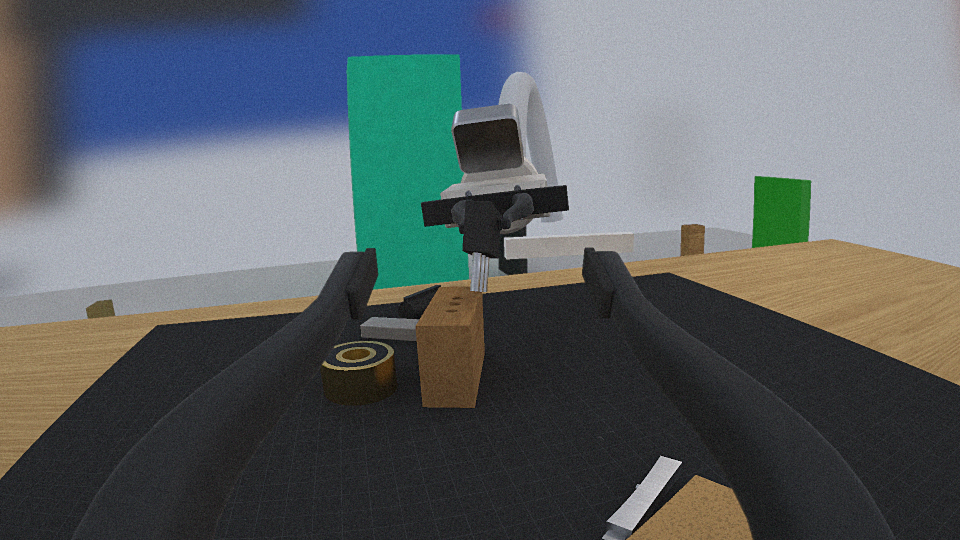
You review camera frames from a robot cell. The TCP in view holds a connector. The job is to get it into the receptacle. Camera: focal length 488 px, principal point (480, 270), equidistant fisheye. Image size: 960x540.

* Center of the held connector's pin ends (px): (479, 291)
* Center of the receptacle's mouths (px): (454, 303)
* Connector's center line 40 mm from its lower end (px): (484, 217)
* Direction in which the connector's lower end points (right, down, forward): [-0.07, 1.00, -0.05]
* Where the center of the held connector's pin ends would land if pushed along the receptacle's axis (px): (479, 305)
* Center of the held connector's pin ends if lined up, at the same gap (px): (454, 290)
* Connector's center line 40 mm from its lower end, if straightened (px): (475, 216)
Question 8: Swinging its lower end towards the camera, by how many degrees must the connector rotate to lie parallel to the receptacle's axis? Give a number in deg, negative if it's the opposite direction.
-15
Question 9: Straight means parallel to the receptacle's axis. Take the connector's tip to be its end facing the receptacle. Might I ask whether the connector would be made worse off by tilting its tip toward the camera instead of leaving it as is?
Yes
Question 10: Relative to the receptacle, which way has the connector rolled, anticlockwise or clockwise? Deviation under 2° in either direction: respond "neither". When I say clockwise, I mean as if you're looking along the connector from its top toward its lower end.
Clockwise
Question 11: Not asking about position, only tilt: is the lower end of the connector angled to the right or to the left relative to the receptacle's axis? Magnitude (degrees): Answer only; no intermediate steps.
Left, 7°
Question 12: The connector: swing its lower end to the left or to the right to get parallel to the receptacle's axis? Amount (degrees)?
Right, 7°
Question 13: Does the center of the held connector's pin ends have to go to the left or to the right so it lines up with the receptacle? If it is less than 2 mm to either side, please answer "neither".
Left
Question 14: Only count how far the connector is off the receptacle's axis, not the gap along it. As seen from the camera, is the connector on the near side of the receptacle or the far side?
near
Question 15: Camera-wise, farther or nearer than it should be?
Nearer
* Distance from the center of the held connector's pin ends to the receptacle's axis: 14.3 mm
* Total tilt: 17°
